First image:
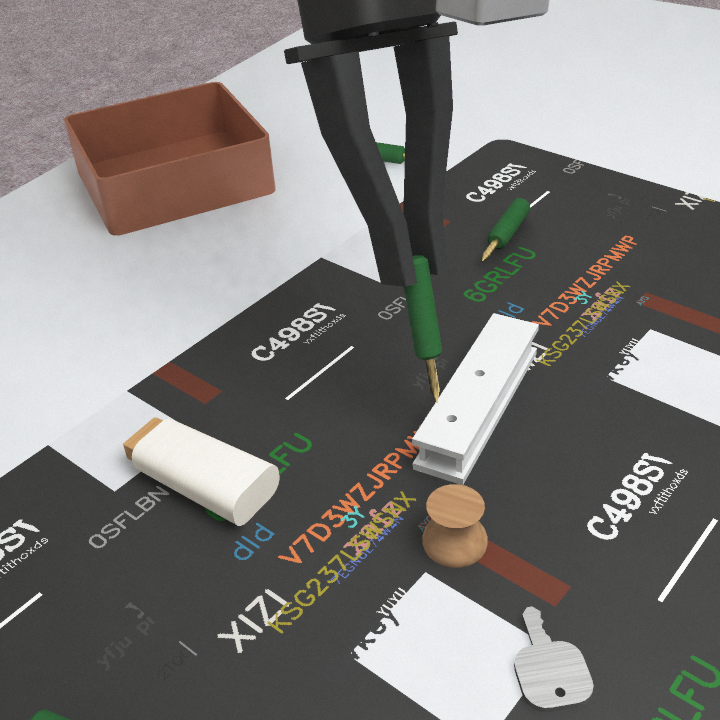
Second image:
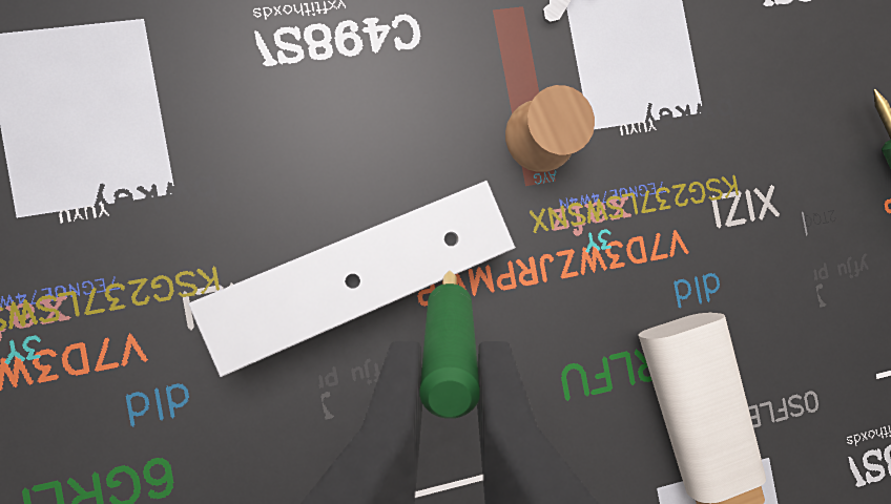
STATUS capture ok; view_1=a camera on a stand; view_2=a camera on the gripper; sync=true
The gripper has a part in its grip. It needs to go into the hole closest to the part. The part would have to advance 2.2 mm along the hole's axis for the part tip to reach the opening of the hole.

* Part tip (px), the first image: (437, 402)
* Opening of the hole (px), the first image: (451, 418)
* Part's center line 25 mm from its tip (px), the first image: (429, 354)
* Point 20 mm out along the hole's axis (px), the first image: (452, 387)
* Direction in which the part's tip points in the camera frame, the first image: [0.18, 0.94, 0.29]
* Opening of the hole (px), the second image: (451, 239)
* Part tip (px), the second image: (449, 271)
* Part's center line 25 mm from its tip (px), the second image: (449, 302)
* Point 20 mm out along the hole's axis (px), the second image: (461, 235)
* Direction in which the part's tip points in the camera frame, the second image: [0.00, -0.33, 0.94]
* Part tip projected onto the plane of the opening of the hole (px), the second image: (448, 271)
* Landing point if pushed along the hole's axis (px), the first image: (437, 406)
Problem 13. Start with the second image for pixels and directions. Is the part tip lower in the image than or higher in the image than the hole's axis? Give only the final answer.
Lower
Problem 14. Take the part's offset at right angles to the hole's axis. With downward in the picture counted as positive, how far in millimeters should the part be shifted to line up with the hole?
-11.2 mm
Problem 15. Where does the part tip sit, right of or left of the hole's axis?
Left
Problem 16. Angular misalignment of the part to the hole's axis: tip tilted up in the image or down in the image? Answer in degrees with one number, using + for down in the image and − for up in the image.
-22
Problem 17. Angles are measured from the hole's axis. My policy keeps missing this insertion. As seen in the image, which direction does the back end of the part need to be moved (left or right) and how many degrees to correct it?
Right, 8 degrees
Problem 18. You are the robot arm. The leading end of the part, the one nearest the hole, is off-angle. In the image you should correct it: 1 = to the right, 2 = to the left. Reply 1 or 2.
2
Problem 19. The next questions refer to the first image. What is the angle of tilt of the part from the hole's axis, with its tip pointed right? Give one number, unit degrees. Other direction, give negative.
9
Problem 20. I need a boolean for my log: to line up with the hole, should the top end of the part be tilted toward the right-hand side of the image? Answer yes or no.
yes
